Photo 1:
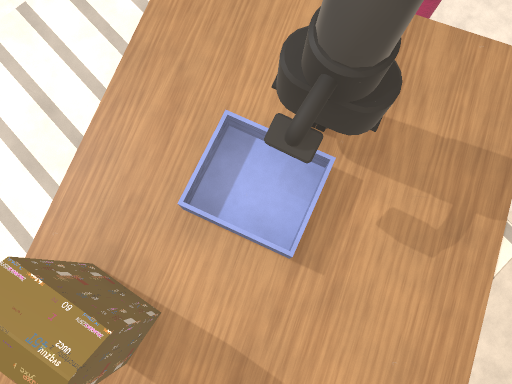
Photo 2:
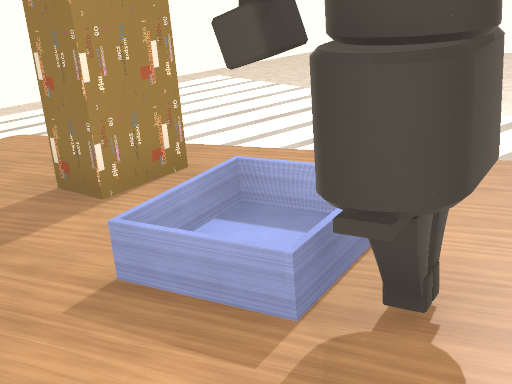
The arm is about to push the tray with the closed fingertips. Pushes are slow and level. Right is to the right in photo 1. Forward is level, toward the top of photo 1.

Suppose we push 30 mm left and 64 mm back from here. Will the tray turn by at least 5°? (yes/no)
yes
